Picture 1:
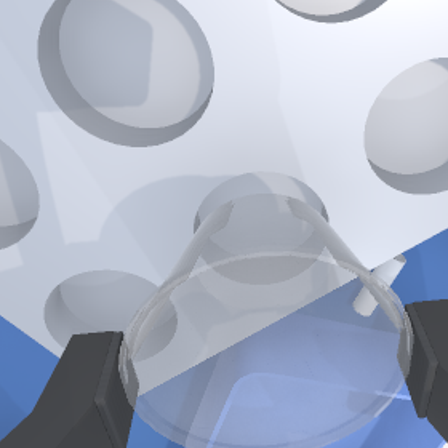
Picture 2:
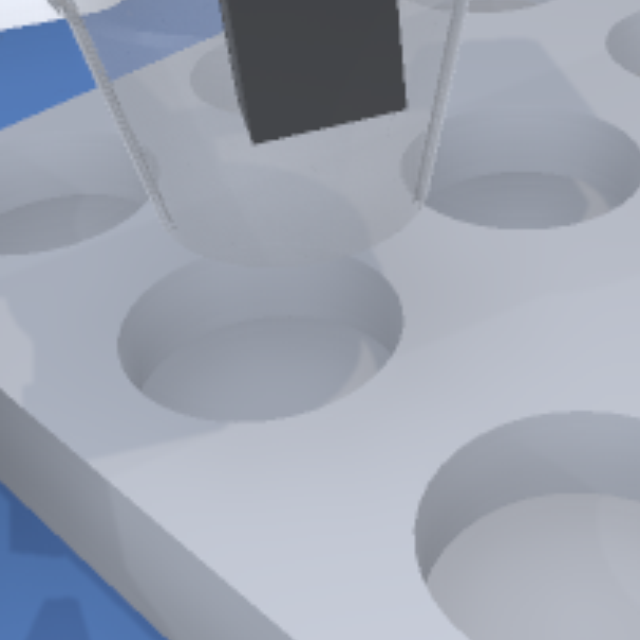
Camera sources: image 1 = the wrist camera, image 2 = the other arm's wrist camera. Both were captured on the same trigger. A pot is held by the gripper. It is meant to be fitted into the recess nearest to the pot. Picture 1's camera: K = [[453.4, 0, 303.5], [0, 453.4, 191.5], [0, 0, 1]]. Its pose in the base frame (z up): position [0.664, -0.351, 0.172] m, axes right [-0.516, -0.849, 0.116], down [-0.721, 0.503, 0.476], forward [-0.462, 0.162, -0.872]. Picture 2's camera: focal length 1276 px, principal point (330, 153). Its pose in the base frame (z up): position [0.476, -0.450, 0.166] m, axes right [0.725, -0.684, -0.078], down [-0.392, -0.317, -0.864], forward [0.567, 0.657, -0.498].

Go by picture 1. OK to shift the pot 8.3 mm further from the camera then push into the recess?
Yes. It's already straight, so go ahead.
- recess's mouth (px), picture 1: (262, 232)
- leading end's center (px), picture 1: (264, 256)
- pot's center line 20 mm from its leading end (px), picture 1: (267, 300)
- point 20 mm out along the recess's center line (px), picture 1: (264, 265)
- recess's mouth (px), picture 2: (260, 324)
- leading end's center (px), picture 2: (292, 188)
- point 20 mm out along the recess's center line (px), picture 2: (248, 229)
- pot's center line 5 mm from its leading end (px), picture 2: (289, 162)
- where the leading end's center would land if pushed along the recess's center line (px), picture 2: (306, 315)
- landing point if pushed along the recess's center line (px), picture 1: (261, 213)
